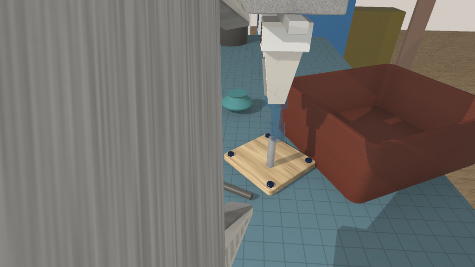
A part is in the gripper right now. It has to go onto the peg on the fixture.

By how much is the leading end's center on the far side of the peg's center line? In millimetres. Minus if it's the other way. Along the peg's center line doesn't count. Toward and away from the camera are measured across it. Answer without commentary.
-3.1

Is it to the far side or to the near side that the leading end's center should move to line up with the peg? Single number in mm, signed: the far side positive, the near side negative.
3.1

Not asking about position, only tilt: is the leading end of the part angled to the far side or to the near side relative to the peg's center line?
Near side

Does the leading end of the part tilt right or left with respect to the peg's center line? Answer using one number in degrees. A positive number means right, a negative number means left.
8

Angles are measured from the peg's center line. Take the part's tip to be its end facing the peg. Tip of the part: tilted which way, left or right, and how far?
8° to the right

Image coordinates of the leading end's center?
(277, 139)

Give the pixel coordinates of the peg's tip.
(272, 137)

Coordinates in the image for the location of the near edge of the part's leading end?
(277, 142)

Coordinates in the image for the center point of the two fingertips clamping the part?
(274, 95)

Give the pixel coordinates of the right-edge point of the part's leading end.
(284, 139)

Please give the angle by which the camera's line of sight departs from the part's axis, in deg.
62

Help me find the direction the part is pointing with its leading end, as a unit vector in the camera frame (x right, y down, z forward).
[0.10, 0.90, 0.43]

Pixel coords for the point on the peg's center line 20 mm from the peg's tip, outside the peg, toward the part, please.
(274, 117)

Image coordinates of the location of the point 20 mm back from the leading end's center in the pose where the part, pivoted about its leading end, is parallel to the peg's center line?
(280, 118)

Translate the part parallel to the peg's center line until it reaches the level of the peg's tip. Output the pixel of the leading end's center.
(277, 140)

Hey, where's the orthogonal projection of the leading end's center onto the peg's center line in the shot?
(272, 136)
